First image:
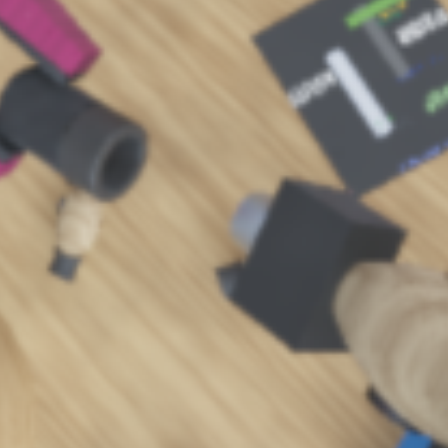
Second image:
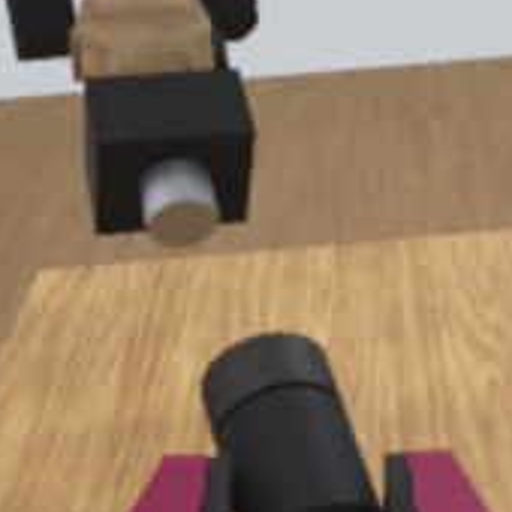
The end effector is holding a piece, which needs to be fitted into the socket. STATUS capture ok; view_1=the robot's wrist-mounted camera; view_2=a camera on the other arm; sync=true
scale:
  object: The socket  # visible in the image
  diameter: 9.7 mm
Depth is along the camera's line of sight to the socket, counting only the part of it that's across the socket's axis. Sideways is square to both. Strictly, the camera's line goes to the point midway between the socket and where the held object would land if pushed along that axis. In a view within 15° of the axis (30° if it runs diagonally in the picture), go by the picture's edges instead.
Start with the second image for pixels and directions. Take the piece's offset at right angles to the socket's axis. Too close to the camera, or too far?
Too close.

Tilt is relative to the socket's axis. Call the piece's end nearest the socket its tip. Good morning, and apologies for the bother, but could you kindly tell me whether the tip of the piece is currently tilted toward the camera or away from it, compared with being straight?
Away

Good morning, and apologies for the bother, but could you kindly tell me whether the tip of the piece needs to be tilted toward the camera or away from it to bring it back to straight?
Toward

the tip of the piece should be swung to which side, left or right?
right

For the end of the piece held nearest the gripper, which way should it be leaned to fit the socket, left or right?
left

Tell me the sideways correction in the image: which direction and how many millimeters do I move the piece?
Right, 3.5 mm
